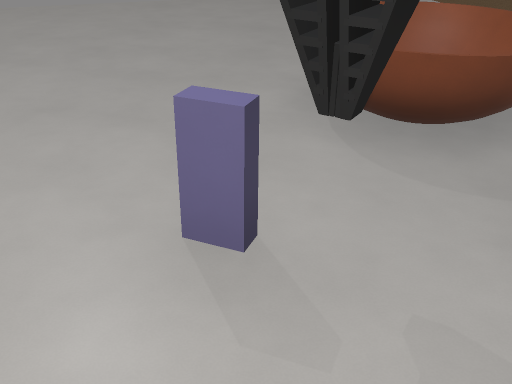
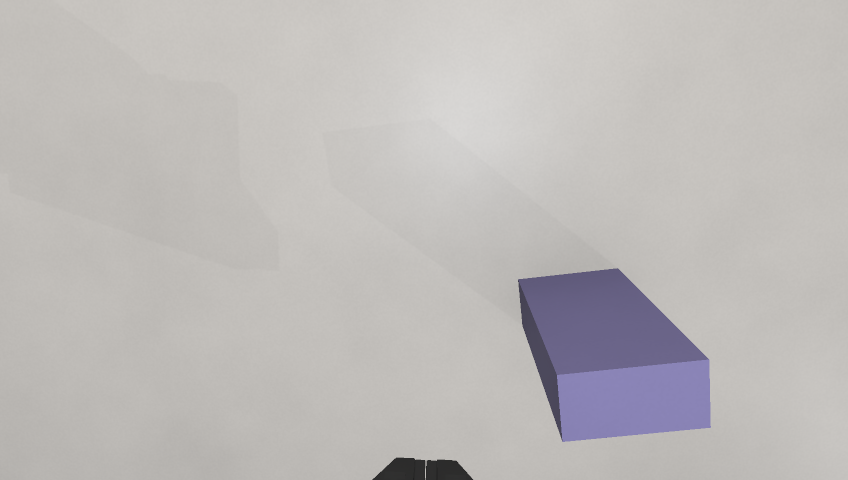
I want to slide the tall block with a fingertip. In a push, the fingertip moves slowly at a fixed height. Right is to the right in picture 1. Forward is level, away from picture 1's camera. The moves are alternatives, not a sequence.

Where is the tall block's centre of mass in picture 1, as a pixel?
[218, 170]

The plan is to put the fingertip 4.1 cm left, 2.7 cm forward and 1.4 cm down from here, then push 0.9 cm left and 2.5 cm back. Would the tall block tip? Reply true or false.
true

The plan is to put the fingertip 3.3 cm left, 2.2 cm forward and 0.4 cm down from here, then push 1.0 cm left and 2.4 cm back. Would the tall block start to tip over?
Yes.
